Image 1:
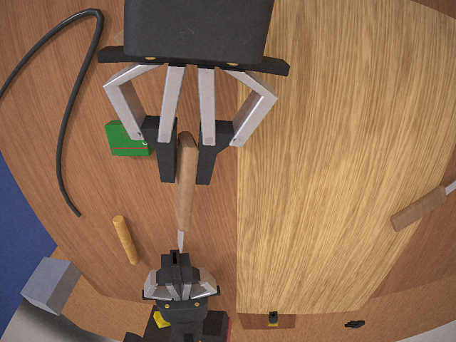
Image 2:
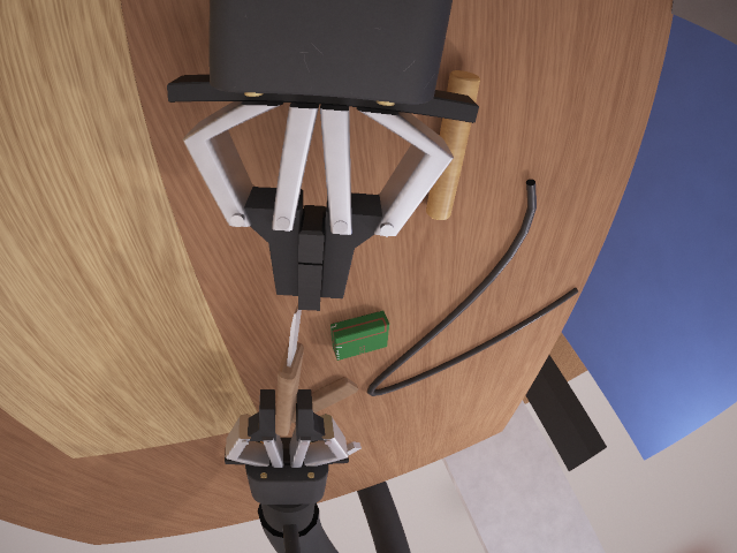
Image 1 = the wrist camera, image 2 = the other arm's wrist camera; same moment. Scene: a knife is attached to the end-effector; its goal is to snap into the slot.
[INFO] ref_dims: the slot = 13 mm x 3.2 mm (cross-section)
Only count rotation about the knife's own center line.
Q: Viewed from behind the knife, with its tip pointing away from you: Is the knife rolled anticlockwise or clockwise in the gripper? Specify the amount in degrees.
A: 16° anticlockwise

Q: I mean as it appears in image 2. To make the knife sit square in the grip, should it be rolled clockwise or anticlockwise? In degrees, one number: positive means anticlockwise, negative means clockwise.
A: 16

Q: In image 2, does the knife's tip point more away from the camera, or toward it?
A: Toward

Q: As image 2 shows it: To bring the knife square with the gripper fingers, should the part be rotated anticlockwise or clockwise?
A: Anticlockwise

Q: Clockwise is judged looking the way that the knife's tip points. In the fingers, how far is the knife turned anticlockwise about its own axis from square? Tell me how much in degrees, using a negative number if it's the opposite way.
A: 16
